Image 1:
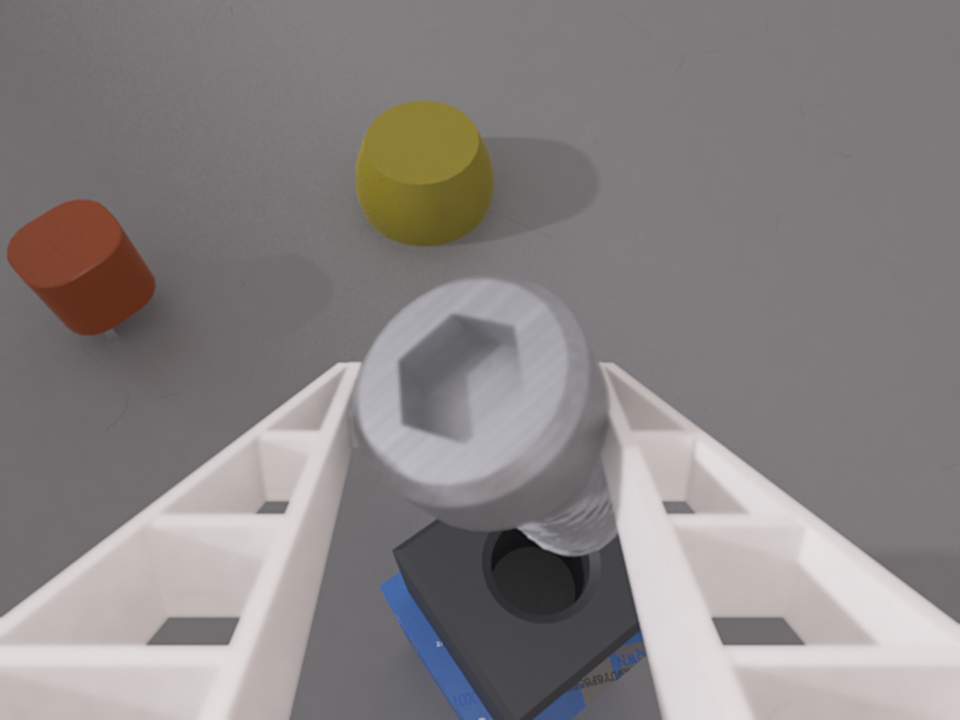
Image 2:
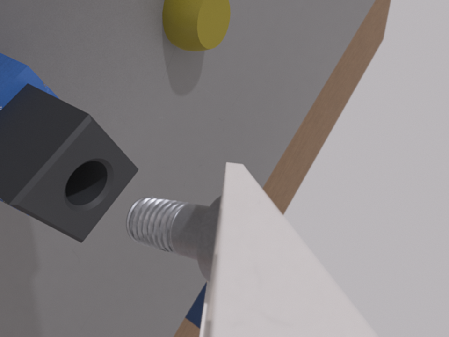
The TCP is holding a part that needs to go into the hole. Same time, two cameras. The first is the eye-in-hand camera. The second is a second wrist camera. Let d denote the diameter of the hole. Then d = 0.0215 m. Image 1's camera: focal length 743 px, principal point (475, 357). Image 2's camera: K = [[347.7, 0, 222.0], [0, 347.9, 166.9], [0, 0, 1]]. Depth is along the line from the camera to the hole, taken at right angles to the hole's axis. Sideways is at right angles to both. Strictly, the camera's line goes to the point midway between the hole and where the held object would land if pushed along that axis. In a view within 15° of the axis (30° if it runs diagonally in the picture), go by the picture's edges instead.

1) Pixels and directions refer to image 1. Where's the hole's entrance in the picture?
(541, 561)
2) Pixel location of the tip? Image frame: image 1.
(575, 503)
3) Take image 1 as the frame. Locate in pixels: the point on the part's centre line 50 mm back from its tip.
(474, 393)
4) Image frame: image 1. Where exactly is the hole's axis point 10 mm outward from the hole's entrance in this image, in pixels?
(545, 549)
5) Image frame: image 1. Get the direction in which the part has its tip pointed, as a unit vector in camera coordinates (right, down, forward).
[0.36, 0.44, 0.82]
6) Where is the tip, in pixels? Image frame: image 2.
(144, 219)
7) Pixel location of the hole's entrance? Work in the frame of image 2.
(90, 185)
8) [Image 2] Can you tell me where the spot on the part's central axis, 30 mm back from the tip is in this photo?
(199, 231)
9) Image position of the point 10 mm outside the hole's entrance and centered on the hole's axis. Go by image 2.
(105, 195)
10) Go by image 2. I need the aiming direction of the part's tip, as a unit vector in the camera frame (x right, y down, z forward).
[-0.80, -0.06, 0.60]
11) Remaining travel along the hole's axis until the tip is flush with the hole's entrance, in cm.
2.96 cm
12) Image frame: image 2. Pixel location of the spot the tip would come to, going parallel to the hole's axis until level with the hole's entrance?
(97, 189)
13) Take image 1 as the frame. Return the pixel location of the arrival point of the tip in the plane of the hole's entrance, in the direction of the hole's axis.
(559, 545)
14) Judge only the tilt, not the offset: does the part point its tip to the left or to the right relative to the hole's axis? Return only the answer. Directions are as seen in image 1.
right
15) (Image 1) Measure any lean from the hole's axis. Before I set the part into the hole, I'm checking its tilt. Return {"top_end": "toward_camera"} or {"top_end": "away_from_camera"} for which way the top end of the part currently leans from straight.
{"top_end": "toward_camera"}
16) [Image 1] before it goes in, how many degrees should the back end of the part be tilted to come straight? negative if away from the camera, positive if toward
-9°
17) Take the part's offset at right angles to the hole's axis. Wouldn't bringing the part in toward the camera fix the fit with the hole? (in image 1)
Yes
